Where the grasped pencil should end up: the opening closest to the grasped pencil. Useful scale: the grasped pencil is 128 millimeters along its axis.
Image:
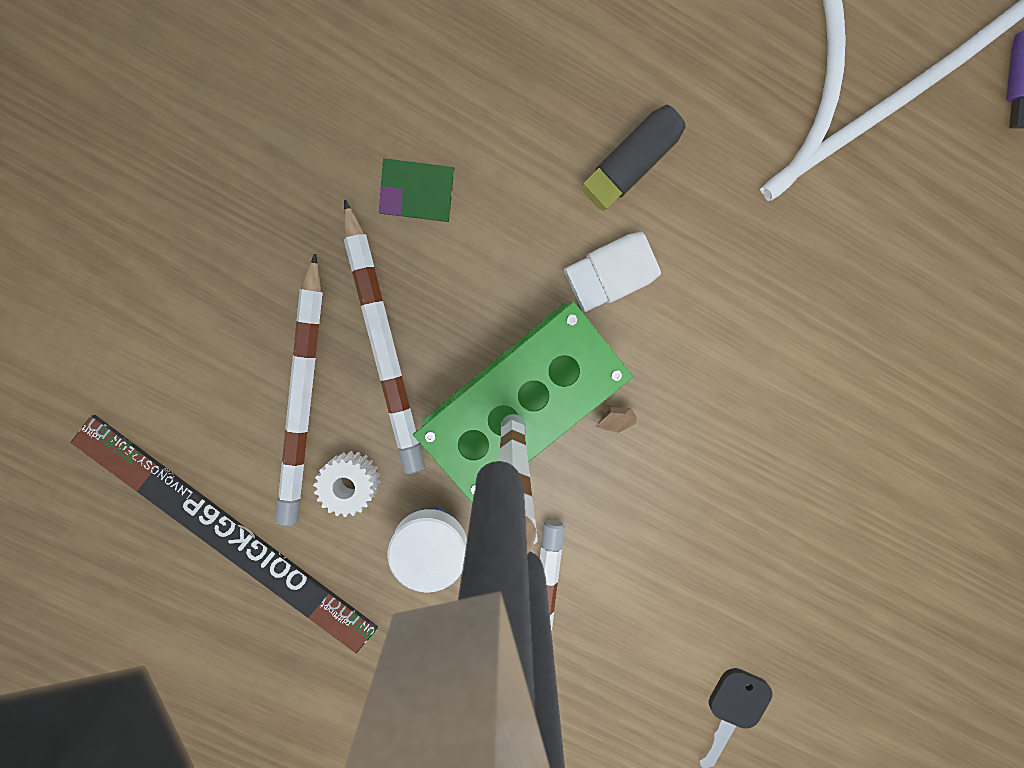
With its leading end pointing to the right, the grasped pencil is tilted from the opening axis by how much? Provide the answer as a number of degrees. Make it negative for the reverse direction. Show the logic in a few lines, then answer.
Leading end at (513, 425)
50 mm back along its center line: (514, 457)
If it were straight, that would be at (517, 456)
The difference has a component of 3.2 px to the left
At about 3.02 px/mm, that's 3.2 / 3.02 = 1.1 mm
Its tail end leans asin(1.1 / 50) = 1° that way, so its leading end points to the right
Answer: 1
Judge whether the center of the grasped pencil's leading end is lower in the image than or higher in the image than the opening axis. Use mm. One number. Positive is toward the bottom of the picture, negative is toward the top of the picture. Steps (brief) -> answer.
Leading end at (513, 425), opening at (503, 420)
Gap along the axis ≈ 2.4 mm
Pushed straight in, it lands at (513, 424)
Its miss has a component of 4.0 px toward the bottom of the picture
Scale that way ≈ 2.31 px/mm
Offset = 4.0 / 2.31 = 1.7 mm
Answer: 1.7
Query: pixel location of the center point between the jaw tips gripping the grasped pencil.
(511, 529)
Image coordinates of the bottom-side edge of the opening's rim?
(503, 436)
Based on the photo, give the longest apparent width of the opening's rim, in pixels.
32 px
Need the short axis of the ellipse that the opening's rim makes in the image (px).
31 px
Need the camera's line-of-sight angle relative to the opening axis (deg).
11 deg
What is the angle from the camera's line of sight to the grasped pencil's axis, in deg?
12 deg
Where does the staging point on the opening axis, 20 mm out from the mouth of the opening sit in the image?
(503, 430)
